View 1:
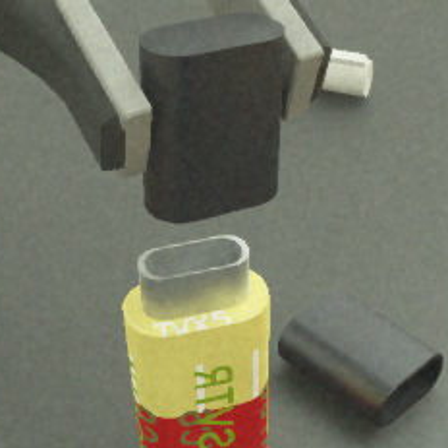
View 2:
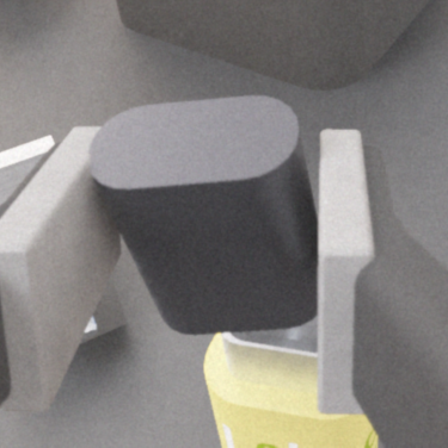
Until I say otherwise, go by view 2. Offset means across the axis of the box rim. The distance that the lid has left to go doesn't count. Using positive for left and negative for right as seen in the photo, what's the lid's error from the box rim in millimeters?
+5.4 mm
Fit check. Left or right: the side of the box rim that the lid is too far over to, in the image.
Left
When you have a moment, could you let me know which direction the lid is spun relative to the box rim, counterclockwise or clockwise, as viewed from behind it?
Counterclockwise
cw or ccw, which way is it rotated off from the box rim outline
ccw
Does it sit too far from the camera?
No.
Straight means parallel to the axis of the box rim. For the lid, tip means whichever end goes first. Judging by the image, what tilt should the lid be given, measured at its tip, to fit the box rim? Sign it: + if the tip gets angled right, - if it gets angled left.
-5°
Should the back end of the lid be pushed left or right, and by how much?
Right, 5°
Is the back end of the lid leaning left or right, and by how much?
Left, 5°
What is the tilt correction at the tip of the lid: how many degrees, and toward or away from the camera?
4° toward the camera
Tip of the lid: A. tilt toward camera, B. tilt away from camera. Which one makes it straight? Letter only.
A
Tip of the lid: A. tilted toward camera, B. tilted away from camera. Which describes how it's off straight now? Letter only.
B
